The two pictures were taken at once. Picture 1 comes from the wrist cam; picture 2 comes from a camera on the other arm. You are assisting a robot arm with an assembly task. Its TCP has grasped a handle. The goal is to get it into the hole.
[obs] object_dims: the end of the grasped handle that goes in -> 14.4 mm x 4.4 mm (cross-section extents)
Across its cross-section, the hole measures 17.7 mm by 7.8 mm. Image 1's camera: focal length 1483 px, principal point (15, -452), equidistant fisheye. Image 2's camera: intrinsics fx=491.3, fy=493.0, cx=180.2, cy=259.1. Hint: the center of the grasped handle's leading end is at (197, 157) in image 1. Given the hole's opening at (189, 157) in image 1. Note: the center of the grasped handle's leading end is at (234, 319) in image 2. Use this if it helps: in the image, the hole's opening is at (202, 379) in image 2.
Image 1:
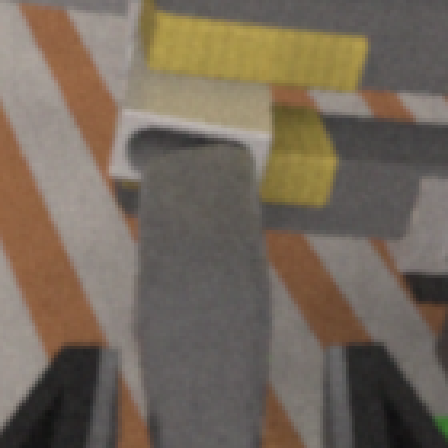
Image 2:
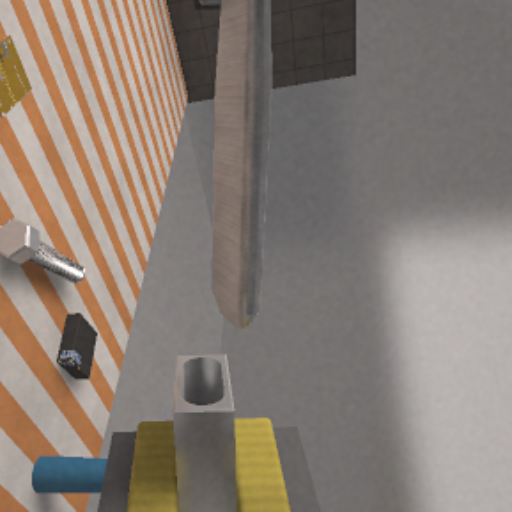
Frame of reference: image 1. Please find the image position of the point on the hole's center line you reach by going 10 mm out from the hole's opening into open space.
(187, 192)
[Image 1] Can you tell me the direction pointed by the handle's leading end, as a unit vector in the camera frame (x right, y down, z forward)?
[0.10, -0.02, 0.99]
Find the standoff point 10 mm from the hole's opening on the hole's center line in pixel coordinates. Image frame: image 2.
(200, 330)
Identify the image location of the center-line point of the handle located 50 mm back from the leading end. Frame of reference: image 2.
(244, 16)
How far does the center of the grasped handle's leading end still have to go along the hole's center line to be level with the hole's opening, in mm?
12.0 mm
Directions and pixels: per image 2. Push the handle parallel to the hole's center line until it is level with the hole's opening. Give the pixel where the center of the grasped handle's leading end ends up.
(235, 378)
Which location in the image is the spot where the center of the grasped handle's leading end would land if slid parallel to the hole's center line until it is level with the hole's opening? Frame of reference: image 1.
(199, 117)
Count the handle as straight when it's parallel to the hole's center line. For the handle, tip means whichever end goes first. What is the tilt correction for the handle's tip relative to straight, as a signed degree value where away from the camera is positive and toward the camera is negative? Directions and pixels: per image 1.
-2°
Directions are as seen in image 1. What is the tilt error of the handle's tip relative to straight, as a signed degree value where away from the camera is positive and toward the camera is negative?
+2°
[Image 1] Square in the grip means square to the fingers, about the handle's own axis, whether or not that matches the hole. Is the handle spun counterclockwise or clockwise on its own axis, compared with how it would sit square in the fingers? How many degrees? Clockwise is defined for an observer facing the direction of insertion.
Counterclockwise, 10°
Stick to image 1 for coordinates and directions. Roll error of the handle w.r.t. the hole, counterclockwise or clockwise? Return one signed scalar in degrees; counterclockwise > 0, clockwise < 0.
21
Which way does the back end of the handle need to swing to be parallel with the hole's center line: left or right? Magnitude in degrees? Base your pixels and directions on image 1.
Left, 2°
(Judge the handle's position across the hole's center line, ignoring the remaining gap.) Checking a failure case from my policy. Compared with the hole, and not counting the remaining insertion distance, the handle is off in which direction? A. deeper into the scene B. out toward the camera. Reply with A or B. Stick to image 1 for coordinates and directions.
B
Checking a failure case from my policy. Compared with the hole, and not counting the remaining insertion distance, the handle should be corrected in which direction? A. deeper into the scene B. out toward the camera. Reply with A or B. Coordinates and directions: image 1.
A
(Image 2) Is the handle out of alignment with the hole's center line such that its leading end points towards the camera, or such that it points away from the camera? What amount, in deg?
Away, 2°
